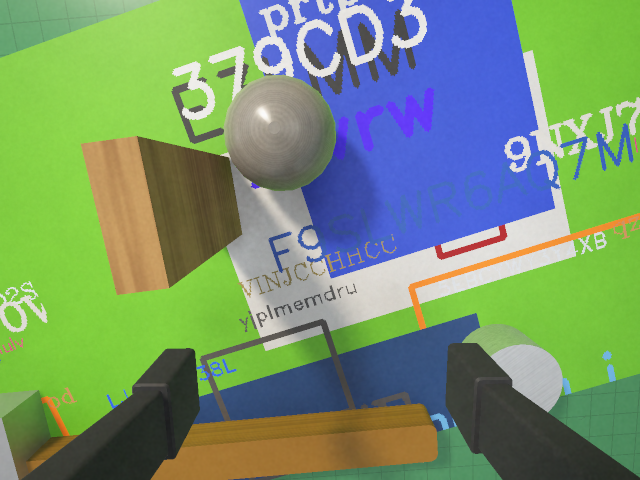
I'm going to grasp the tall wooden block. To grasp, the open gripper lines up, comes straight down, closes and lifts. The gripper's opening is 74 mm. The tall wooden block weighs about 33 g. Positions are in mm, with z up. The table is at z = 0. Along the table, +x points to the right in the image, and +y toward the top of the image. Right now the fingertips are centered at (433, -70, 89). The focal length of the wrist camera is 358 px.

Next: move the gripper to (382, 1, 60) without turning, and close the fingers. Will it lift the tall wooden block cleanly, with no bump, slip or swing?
Yes.

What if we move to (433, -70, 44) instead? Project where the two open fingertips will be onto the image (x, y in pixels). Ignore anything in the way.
(233, 321) and (408, 317)
